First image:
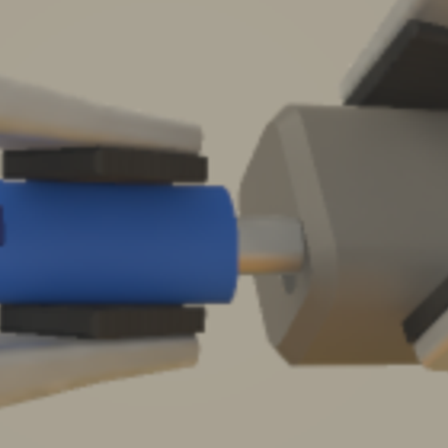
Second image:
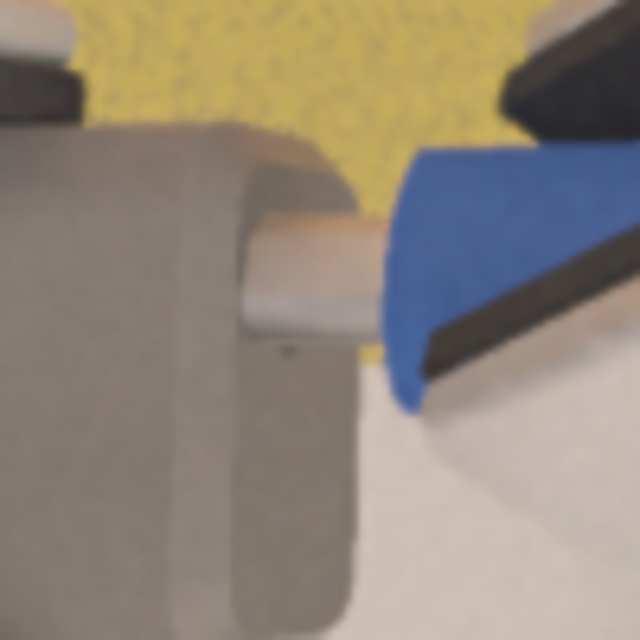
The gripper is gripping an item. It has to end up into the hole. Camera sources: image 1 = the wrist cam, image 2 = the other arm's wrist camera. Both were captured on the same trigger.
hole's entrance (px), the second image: (289, 285)
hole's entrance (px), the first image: (286, 266)
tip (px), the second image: (259, 279)
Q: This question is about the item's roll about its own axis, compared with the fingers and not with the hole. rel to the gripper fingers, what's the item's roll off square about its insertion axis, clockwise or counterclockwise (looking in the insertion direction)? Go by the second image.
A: counterclockwise
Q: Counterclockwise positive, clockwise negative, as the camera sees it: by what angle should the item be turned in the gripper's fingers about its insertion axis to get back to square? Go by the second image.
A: -20°
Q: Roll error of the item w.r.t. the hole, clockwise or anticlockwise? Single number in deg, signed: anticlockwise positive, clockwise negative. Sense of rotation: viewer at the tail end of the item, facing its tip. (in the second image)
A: -16
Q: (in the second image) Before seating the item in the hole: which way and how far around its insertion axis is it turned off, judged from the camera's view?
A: clockwise 16°
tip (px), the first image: (296, 246)
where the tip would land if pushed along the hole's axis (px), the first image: (298, 246)
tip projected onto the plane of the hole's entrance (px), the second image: (256, 279)
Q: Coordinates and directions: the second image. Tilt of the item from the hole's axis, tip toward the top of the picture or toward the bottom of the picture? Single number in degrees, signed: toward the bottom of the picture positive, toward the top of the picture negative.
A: 0
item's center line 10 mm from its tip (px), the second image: (483, 280)
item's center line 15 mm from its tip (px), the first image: (144, 243)
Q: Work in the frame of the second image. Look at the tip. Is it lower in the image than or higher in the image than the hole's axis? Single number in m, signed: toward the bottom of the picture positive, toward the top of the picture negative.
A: -0.0003
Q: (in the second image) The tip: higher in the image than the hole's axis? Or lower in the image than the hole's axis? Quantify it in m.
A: 0.0003 m higher
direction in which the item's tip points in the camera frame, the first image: [0.96, 0.03, 0.27]
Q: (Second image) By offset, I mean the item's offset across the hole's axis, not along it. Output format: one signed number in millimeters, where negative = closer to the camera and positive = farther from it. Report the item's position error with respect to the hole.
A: -3.6
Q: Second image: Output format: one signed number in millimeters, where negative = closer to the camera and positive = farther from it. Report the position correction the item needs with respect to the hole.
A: 3.6
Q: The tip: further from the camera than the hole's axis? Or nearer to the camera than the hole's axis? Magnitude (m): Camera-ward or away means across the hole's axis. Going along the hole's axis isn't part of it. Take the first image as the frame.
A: 0.0030 m nearer
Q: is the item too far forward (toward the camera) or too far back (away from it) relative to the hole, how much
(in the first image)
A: too far forward, 3.0 mm
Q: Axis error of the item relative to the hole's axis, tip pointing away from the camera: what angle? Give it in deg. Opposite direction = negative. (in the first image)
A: 0
